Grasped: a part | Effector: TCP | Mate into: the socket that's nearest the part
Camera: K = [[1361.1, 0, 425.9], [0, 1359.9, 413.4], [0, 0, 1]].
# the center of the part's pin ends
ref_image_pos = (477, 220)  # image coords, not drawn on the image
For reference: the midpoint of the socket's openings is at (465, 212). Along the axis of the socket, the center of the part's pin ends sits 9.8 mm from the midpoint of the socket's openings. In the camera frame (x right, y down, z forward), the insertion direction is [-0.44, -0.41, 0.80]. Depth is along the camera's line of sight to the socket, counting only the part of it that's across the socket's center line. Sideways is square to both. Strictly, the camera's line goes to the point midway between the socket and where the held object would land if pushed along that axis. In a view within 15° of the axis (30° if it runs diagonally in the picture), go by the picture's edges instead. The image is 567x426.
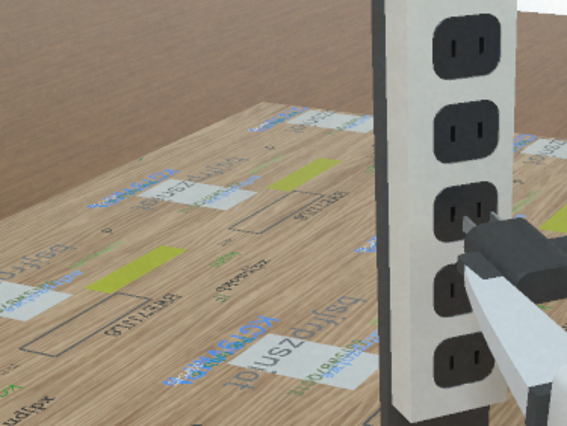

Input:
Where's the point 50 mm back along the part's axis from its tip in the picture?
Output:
(535, 273)
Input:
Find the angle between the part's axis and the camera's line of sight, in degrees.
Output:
38 deg
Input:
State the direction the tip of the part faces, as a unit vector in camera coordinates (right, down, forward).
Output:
[-0.43, -0.52, 0.74]
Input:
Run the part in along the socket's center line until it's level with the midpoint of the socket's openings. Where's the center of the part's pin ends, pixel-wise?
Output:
(466, 213)
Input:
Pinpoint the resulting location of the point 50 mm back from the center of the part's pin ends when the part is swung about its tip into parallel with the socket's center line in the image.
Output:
(537, 258)
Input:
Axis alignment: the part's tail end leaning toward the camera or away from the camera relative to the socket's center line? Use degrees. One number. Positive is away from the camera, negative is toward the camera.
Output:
4
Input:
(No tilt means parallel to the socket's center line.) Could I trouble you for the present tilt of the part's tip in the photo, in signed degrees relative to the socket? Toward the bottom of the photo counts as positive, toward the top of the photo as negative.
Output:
-6°
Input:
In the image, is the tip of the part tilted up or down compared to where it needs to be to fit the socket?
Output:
up
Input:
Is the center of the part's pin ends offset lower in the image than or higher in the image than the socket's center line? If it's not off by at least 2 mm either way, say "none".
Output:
none
